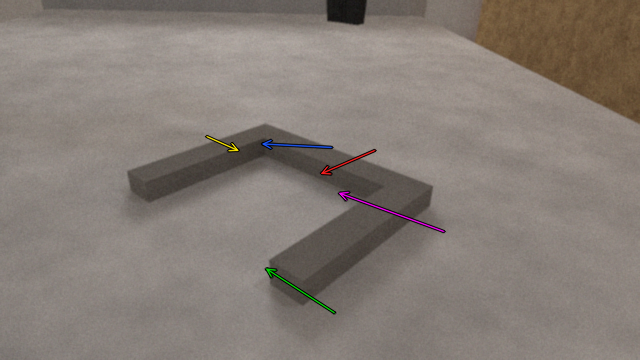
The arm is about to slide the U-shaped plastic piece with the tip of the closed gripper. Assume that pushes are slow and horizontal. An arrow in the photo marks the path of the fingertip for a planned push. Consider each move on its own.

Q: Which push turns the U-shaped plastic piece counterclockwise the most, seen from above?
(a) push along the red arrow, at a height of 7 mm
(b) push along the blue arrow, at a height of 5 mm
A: (b)
